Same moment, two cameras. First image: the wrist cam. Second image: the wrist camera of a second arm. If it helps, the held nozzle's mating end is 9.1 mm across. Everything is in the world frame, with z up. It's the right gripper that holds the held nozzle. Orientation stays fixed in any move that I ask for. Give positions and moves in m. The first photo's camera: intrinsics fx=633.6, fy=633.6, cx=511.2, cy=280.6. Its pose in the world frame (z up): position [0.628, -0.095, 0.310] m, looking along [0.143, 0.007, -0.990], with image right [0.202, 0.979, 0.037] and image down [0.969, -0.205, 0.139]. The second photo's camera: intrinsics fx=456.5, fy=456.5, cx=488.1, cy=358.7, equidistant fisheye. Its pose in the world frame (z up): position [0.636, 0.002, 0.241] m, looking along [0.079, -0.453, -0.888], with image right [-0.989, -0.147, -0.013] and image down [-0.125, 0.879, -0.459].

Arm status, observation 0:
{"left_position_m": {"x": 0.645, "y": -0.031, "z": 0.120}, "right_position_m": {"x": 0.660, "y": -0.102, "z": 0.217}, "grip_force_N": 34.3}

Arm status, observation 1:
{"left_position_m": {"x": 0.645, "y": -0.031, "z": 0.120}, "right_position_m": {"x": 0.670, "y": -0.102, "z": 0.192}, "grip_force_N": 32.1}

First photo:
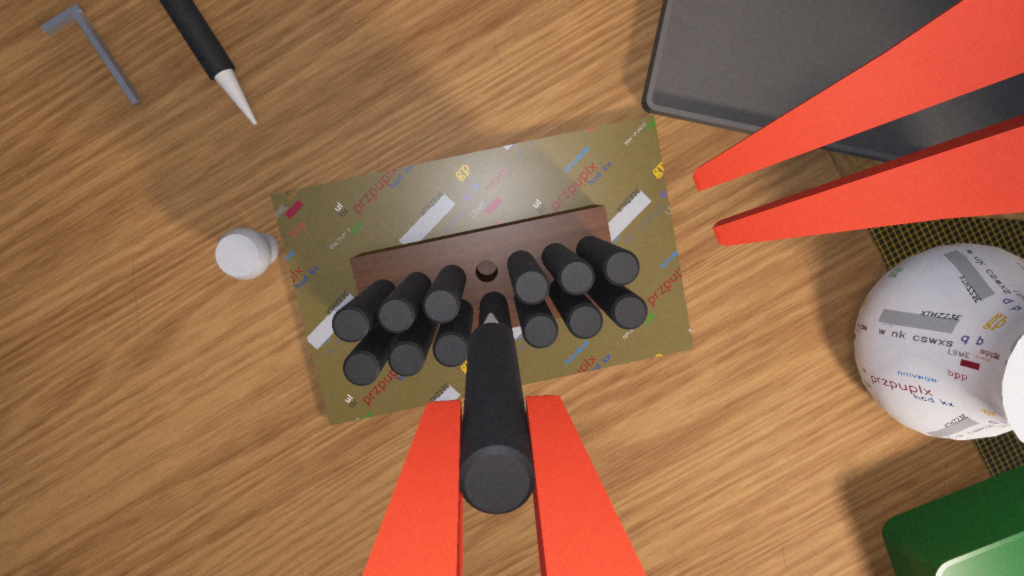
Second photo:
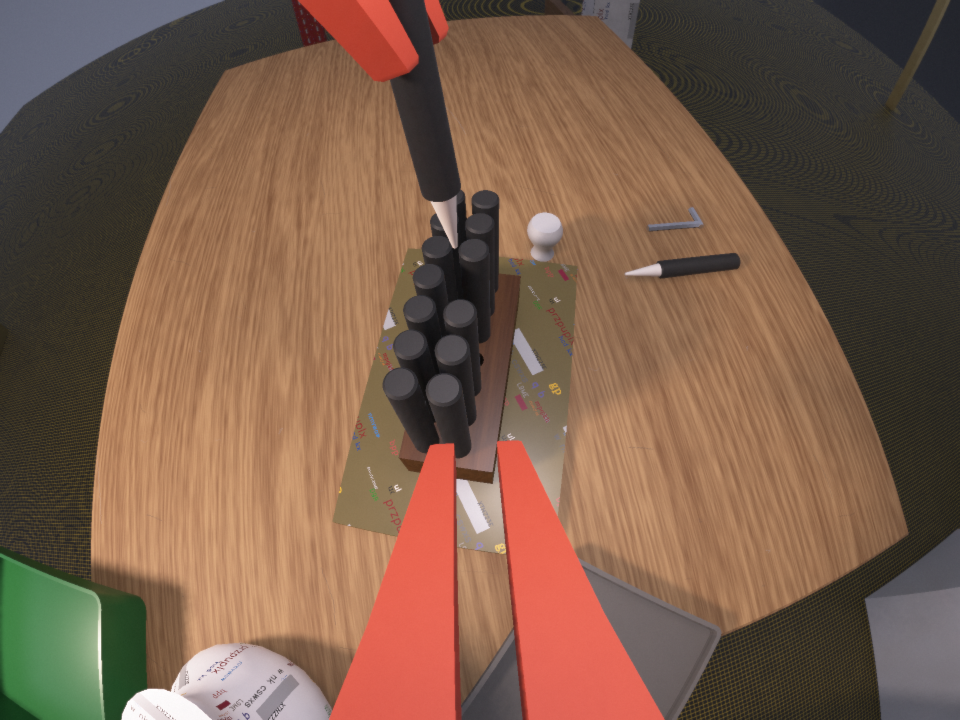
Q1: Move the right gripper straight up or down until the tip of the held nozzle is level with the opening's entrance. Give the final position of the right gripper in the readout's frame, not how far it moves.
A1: {"x": 0.670, "y": -0.102, "z": 0.104}
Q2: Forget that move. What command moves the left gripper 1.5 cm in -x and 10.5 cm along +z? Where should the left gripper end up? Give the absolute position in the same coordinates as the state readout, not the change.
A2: {"x": 0.630, "y": -0.031, "z": 0.225}
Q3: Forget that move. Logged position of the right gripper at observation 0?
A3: {"x": 0.660, "y": -0.102, "z": 0.217}
